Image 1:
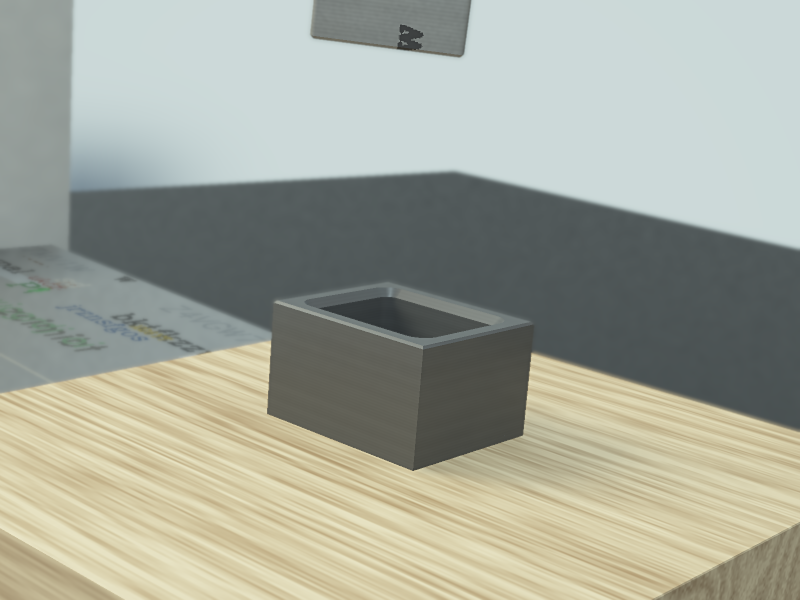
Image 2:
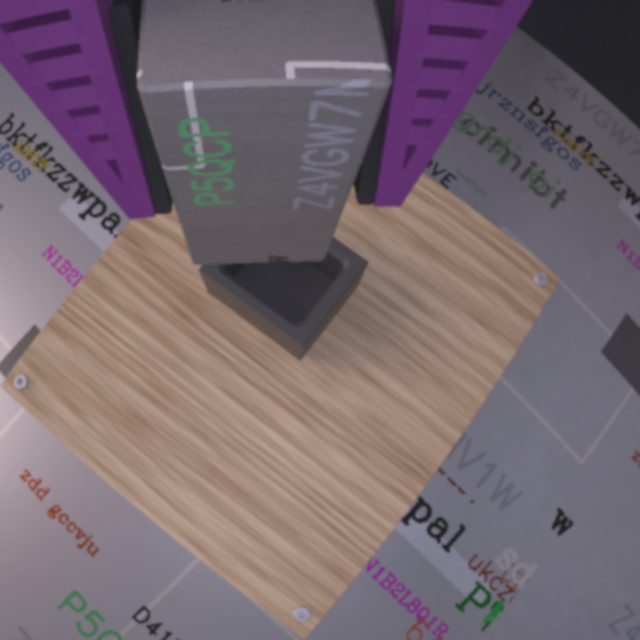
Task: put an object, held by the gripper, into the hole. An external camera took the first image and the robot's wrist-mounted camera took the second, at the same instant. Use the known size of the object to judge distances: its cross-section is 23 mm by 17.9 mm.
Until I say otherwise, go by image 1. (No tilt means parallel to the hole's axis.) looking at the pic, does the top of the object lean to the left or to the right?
right

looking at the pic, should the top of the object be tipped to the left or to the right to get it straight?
left

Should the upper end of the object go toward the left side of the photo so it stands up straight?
Yes

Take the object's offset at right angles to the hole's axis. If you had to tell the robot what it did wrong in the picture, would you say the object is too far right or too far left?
I'd say it's too far left.

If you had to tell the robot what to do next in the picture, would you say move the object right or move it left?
I'd say move it right.

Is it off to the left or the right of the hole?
left

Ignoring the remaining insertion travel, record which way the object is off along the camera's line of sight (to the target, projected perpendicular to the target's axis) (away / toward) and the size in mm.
Toward, 6.3 mm

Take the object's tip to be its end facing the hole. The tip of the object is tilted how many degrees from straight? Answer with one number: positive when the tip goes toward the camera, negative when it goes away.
-2.2°
